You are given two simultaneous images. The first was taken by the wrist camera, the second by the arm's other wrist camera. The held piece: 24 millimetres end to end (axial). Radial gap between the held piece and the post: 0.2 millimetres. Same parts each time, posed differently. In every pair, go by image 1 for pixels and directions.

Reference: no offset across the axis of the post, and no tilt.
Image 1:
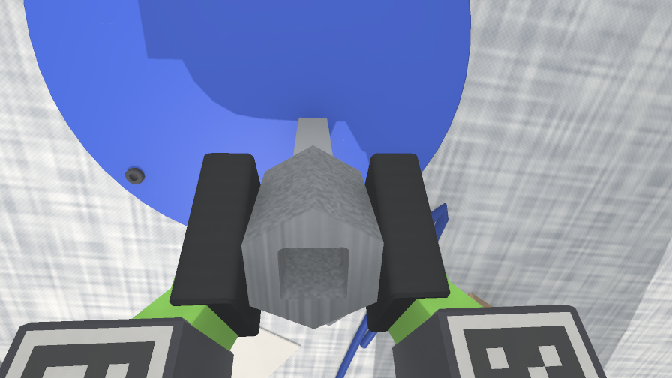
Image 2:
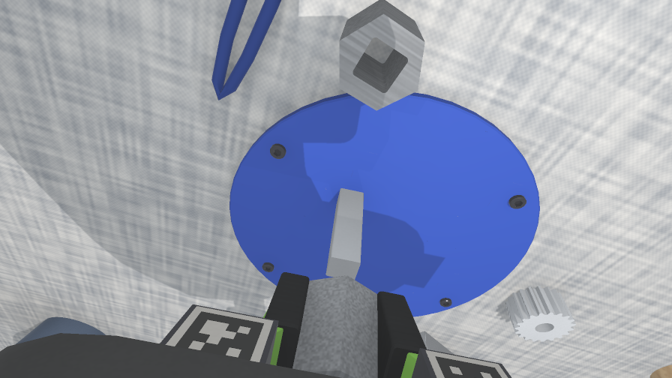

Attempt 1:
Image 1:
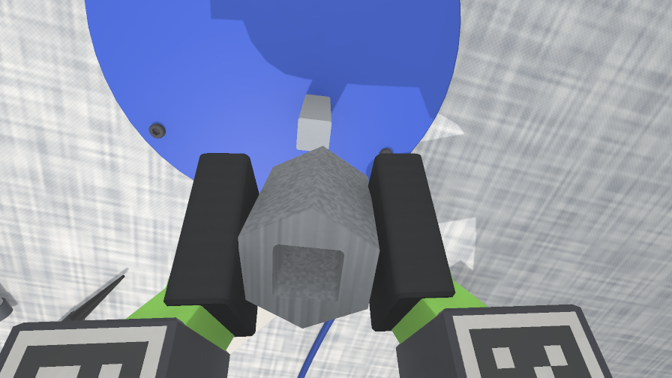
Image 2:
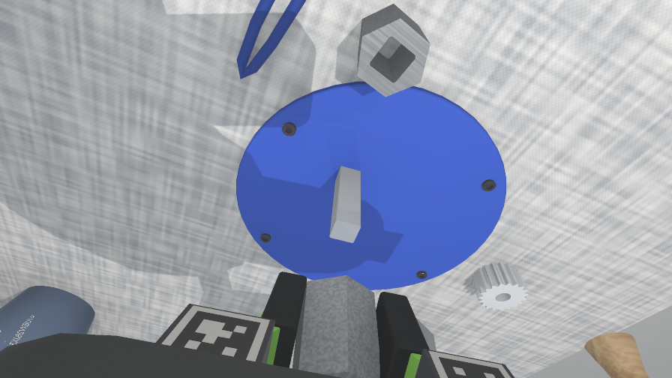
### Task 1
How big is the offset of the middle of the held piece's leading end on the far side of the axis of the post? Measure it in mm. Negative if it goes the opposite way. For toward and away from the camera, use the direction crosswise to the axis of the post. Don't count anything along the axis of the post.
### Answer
3

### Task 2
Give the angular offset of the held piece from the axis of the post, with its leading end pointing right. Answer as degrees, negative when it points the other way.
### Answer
2.8

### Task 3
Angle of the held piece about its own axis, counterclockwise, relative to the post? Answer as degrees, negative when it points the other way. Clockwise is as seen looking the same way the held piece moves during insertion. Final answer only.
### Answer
1.1

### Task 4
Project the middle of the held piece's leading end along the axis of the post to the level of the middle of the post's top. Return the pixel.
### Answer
(320, 147)

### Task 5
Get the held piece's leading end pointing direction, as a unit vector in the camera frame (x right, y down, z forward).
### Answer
[0.02, -0.45, 0.89]

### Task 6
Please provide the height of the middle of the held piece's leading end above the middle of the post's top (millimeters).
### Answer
30 mm
